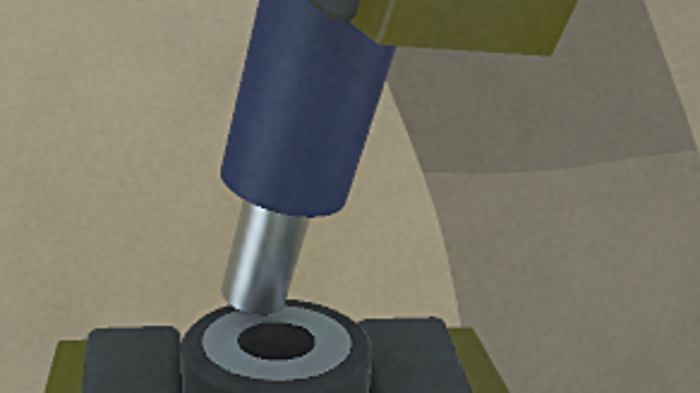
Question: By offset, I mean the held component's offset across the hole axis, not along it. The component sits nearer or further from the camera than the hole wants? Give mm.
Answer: Further, 5.1 mm.

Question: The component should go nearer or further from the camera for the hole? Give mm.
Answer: Nearer, 5.1 mm.

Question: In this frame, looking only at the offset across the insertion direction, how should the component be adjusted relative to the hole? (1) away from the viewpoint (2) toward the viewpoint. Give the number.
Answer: 2

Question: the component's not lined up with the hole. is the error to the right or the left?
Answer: to the left

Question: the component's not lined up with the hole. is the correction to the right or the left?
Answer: to the right

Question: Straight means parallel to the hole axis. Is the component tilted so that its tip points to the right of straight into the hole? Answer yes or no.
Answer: no

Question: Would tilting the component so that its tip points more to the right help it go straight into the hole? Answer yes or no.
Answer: yes

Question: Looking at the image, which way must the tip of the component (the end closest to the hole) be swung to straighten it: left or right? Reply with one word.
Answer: right

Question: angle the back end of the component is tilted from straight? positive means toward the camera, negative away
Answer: +4°

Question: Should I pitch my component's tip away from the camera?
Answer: No.

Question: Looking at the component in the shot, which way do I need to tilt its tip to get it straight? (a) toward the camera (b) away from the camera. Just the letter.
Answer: a
